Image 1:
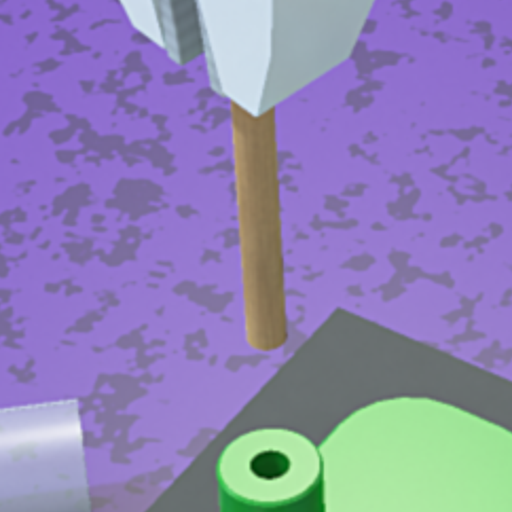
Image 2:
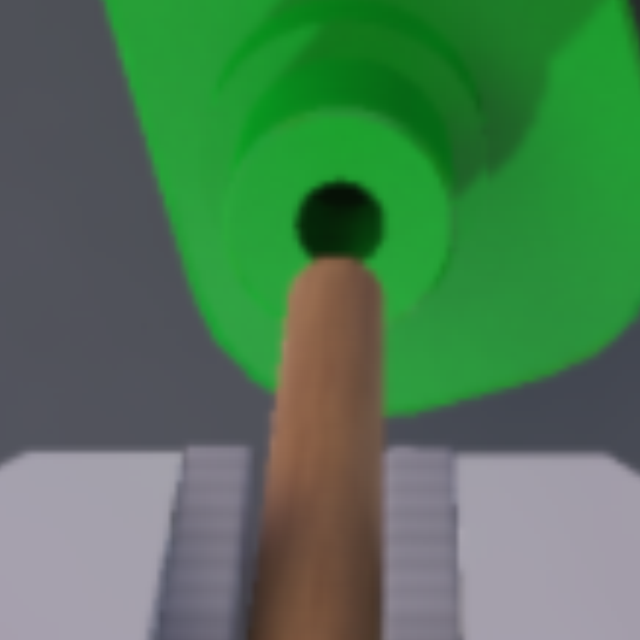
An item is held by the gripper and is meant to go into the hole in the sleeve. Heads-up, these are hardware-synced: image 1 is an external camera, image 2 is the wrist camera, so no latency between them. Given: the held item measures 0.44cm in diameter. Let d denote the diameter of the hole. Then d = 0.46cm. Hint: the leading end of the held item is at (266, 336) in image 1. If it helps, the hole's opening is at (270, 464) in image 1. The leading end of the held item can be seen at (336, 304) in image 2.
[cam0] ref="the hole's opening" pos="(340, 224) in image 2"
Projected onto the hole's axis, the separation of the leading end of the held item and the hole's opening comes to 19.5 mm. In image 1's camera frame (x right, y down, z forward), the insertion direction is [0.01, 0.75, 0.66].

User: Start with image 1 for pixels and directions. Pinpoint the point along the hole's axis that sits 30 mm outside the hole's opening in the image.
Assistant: (257, 266)
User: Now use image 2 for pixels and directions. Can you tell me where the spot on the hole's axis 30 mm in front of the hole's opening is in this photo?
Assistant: (330, 375)
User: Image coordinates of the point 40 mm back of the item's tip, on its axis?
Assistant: (319, 580)
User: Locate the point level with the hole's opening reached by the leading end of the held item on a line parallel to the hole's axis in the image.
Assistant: (342, 213)
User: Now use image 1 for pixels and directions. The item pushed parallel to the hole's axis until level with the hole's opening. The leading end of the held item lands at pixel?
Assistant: (274, 462)
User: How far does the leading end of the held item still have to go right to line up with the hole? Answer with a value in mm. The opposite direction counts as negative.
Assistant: -1
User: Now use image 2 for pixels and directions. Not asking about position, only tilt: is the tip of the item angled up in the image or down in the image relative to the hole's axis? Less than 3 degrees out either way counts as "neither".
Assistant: neither
